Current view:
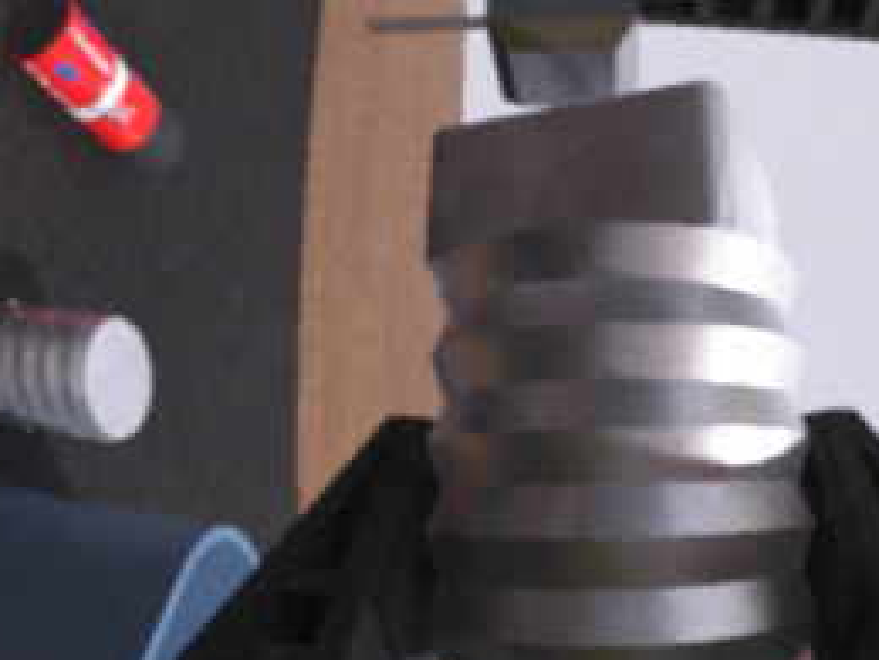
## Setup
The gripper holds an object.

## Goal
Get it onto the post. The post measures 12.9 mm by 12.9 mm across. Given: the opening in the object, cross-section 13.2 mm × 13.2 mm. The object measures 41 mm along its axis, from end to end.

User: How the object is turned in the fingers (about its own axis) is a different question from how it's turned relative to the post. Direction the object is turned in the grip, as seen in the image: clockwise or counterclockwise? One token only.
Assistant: counterclockwise

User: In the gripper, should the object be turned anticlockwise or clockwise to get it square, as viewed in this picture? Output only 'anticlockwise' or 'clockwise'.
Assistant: clockwise

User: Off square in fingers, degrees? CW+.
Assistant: -18°

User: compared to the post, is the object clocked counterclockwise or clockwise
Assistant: counterclockwise

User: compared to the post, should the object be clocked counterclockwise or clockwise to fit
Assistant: clockwise

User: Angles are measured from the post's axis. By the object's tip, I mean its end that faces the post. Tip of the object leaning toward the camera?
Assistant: Yes

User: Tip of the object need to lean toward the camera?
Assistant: No

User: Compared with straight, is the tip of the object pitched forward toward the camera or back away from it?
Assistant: The tip is pitched forward toward the camera.

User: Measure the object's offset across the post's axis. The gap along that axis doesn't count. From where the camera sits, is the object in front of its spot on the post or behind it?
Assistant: behind

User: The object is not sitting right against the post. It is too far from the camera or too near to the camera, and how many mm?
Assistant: Too far from the camera, by 3 mm.

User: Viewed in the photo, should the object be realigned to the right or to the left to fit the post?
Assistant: Left
